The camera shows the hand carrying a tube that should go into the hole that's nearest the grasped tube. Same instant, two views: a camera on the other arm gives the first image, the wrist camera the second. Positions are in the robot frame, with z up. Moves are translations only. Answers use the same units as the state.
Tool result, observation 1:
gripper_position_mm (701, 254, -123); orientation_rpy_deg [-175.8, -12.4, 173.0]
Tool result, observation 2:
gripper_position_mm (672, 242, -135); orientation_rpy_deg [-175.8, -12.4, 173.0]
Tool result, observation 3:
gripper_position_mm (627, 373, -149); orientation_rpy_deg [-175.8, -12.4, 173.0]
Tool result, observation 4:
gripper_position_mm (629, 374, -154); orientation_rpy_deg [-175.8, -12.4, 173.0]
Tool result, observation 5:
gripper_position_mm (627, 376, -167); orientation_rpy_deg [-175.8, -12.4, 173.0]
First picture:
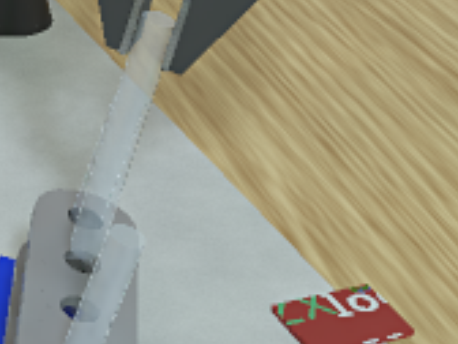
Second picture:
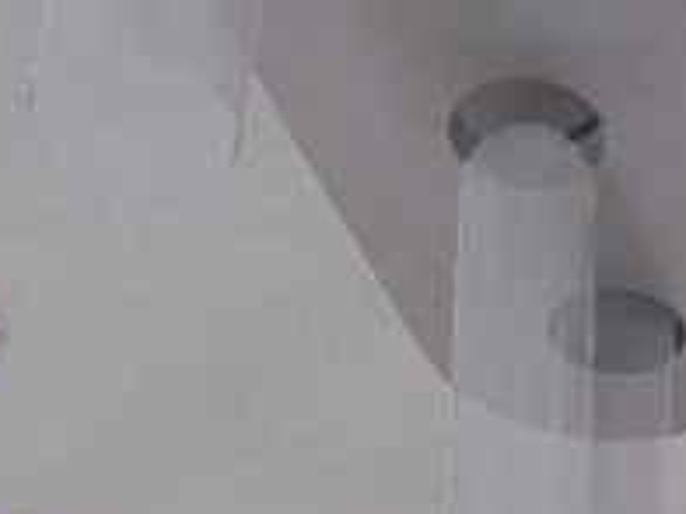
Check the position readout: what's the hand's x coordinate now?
627 mm
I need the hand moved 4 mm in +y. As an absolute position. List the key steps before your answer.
Now at (627, 376, -167)
Move by (0, 4, 0)
x: 627 + 0 = 627
y: 376 + 4 = 380
z: -167 + 0 = -167
So: (627, 380, -167)
